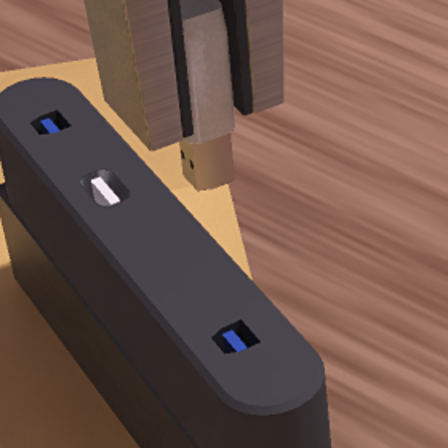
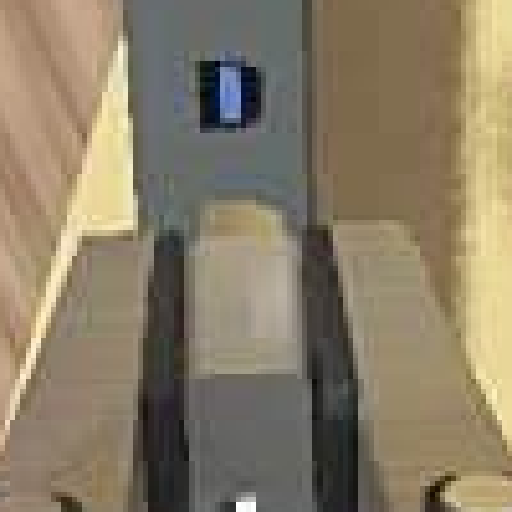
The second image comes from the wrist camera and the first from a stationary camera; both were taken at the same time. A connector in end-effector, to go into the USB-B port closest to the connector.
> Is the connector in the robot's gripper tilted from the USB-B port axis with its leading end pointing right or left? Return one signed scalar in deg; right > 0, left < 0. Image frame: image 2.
1
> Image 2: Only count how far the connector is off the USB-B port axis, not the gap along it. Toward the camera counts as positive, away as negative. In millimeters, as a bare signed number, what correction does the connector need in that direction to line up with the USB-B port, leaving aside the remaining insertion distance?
2.8
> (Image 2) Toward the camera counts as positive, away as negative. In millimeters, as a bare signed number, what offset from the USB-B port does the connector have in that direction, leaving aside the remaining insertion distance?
-2.8
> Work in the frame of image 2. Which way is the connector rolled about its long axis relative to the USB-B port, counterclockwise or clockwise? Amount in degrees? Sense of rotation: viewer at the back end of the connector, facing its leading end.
0°
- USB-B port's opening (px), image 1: [234, 338]
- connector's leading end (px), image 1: [207, 177]
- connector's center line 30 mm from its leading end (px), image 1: [193, 43]
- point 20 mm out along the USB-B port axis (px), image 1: [224, 262]
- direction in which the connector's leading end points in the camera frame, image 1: [-0.03, 0.80, 0.60]
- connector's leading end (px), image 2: [242, 240]
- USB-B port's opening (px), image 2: [230, 95]
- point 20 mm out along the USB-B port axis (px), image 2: [236, 148]
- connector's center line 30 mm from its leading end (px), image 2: [248, 379]
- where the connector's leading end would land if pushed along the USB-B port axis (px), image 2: [230, 119]
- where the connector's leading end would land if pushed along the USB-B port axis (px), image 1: [228, 330]
